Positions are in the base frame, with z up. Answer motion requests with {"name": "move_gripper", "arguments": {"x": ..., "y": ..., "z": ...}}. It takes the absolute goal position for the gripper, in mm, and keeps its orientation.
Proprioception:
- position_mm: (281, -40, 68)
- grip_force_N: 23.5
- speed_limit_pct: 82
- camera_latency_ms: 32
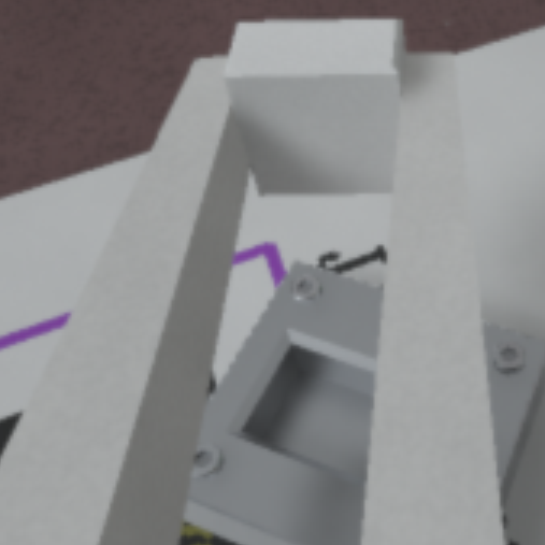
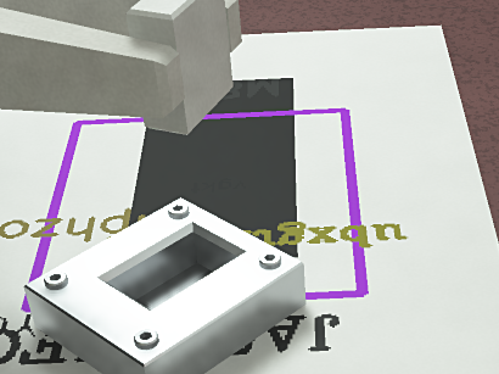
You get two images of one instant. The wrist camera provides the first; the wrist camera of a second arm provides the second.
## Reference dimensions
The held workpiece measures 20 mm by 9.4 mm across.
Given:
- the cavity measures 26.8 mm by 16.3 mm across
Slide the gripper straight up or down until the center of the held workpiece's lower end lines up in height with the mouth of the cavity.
{"name": "move_gripper", "arguments": {"x": 281, "y": -40, "z": 25}}
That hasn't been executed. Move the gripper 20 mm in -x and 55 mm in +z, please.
{"name": "move_gripper", "arguments": {"x": 261, "y": -40, "z": 123}}
